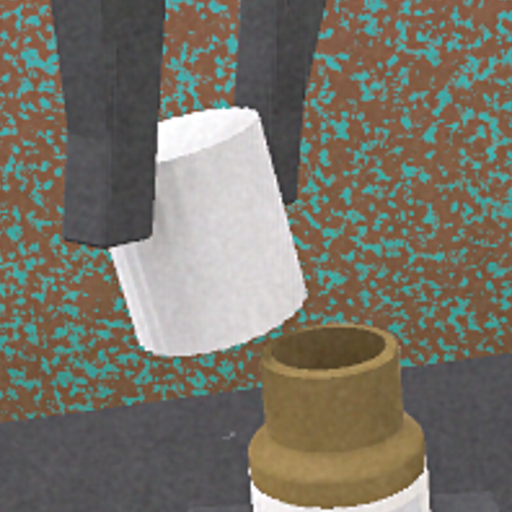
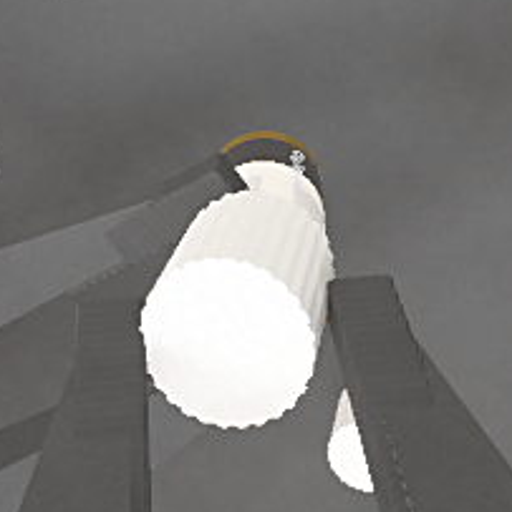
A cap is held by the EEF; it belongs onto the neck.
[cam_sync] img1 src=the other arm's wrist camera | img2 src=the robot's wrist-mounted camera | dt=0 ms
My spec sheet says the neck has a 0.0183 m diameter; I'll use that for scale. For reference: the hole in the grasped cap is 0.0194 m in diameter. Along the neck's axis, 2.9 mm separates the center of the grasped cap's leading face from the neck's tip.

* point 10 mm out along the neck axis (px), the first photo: (322, 273)
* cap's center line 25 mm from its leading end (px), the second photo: (226, 341)

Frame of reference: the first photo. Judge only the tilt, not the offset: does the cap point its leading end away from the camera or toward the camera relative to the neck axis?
away

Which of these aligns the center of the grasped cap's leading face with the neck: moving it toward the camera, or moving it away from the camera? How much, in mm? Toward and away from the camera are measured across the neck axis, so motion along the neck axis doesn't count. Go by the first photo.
toward, 9 mm

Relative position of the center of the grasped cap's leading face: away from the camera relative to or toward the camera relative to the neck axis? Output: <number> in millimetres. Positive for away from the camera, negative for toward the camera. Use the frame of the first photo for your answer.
9
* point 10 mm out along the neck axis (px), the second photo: (259, 385)

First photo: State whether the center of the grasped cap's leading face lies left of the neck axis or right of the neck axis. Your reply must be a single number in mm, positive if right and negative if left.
-14

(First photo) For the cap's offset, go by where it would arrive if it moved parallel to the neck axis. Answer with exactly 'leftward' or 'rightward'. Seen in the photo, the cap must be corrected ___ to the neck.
rightward
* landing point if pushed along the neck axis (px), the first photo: (224, 333)
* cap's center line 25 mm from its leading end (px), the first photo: (172, 141)
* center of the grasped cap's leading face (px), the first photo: (223, 313)
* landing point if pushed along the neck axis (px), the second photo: (257, 254)
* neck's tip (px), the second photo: (260, 346)
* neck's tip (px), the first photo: (328, 347)
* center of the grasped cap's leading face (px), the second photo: (257, 263)

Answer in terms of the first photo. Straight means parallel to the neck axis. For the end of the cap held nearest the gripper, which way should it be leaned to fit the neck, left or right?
right

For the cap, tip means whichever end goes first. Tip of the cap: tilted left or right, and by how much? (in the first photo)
Right by 10°
